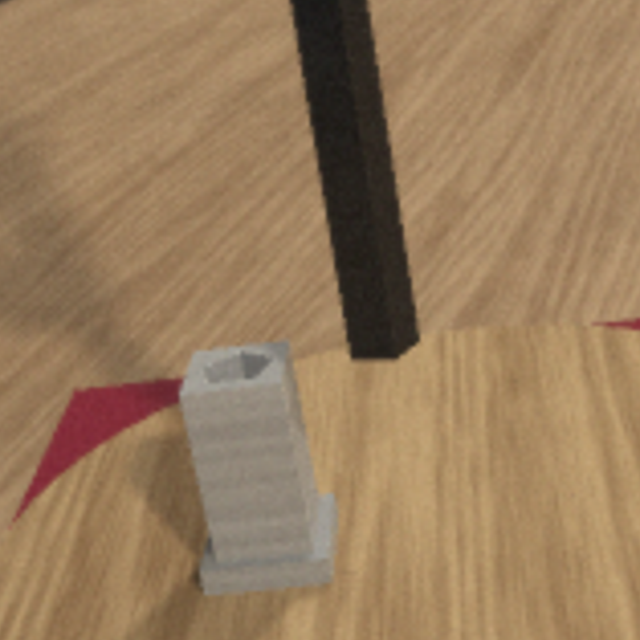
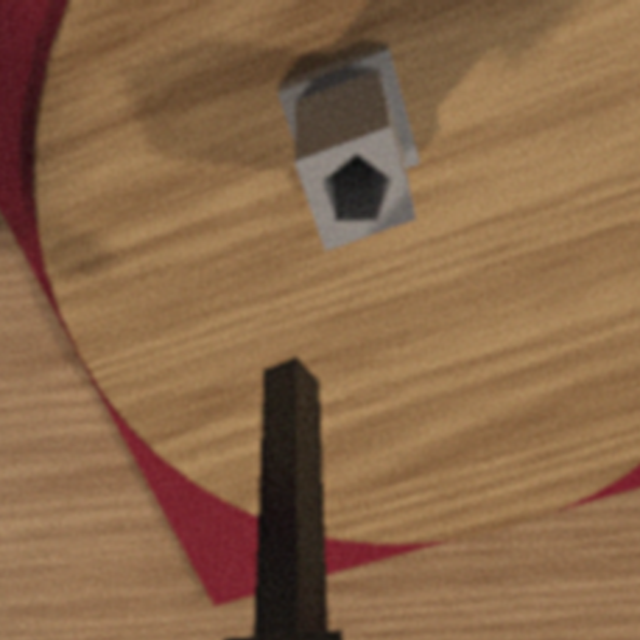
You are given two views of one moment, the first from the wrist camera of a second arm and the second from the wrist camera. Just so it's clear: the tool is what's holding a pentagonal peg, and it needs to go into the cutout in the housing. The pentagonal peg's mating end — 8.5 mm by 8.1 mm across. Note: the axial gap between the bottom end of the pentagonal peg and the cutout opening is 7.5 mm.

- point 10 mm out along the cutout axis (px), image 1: (220, 294)
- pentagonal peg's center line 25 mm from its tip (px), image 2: (289, 481)
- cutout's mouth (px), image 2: (356, 191)
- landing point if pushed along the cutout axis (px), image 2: (289, 358)
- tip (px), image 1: (381, 347)
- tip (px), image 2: (289, 383)
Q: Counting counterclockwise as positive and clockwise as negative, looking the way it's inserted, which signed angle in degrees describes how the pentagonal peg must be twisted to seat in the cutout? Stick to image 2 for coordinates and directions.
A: 14°
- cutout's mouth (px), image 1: (235, 367)
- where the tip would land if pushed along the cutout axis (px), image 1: (391, 406)
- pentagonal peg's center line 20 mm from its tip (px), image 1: (354, 180)
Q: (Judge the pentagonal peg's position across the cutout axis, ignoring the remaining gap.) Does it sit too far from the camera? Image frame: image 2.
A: Yes.
